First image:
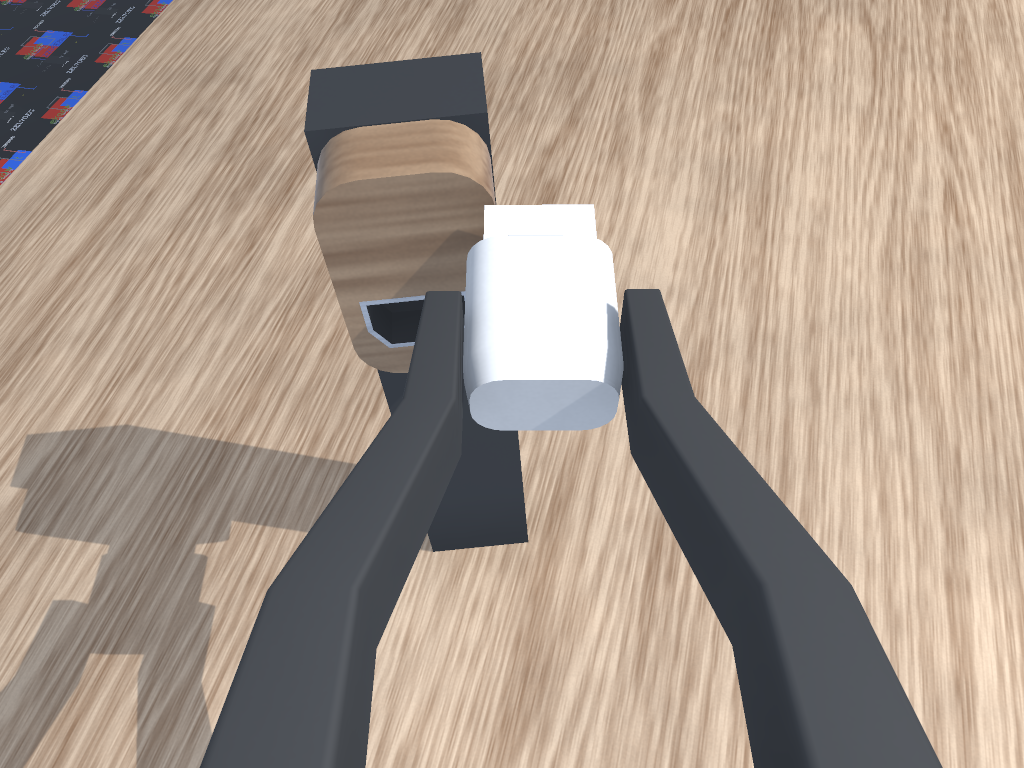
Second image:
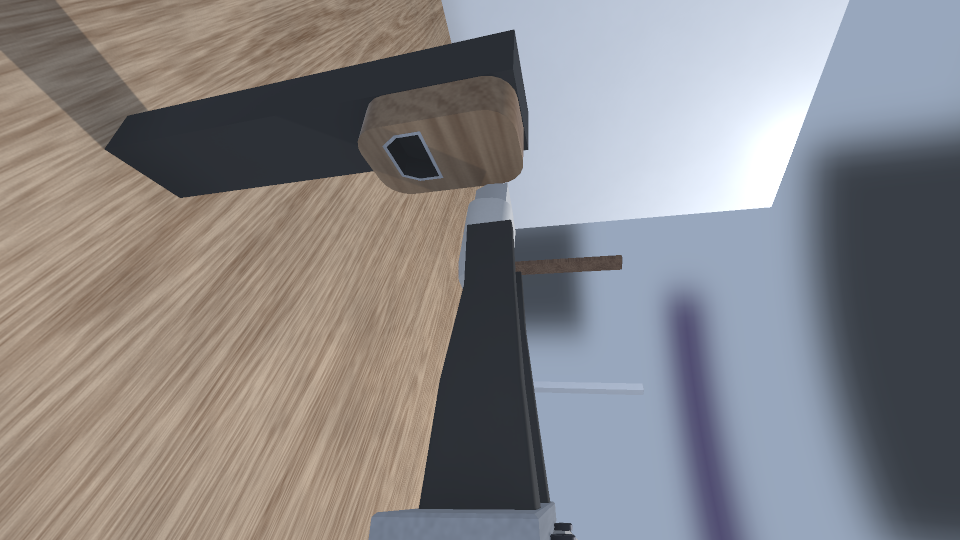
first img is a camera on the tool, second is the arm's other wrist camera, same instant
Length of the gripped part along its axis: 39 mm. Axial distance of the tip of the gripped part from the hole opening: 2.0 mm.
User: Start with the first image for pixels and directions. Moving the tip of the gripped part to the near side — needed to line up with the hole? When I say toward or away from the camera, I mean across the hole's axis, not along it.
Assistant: no
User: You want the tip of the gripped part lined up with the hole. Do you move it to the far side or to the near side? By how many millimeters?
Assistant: 24.6 mm to the far side
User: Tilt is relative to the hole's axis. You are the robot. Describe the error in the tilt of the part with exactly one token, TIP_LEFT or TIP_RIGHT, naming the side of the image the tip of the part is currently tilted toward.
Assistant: TIP_RIGHT
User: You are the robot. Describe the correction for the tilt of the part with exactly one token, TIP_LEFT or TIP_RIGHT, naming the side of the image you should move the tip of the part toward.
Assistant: TIP_LEFT
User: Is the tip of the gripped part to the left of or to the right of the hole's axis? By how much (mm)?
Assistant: 24.1 mm right
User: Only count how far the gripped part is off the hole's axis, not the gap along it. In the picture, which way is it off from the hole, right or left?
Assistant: right
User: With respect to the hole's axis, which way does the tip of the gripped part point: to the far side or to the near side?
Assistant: near side
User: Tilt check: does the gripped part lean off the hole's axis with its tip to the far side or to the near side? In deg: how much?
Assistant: 2 deg to the near side
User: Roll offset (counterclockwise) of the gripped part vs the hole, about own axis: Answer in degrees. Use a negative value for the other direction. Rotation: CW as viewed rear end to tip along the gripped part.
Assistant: -3
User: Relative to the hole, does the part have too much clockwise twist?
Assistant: Yes.
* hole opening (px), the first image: (419, 321)
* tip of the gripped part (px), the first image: (538, 228)
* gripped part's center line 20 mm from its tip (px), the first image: (540, 313)
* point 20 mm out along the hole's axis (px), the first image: (421, 399)
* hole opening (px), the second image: (412, 159)
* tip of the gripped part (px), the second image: (495, 201)
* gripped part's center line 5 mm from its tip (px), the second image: (493, 211)
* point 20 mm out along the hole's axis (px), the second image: (403, 206)
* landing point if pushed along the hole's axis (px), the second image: (495, 196)
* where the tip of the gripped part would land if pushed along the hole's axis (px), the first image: (536, 221)
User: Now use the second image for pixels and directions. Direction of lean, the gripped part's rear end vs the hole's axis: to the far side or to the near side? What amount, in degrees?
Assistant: 4 deg to the near side
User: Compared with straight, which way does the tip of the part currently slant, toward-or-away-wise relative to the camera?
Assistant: Away from the camera
